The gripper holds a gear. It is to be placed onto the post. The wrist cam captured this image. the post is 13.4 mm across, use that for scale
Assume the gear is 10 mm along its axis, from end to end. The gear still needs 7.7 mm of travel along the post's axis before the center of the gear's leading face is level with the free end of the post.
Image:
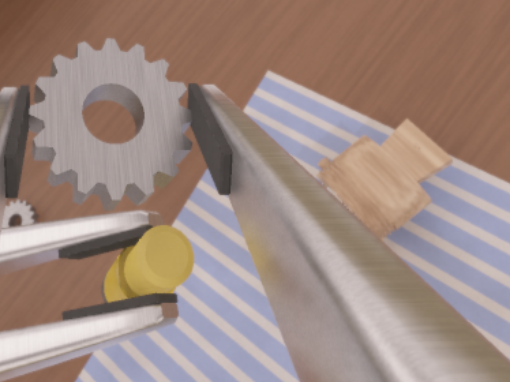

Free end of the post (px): (166, 254)
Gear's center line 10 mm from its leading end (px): (113, 113)
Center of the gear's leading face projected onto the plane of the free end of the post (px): (104, 137)
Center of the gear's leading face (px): (106, 128)
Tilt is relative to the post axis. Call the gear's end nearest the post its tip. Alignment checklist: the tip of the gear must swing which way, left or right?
right
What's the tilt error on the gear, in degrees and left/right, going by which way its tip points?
4.5° left
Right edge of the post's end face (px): (188, 254)
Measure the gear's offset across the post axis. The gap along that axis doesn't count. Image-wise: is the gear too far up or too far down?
Too far up
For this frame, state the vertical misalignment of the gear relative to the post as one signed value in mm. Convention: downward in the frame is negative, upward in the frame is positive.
+27.1 mm
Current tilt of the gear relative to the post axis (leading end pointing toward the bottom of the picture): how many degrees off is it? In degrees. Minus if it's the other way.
+0.8
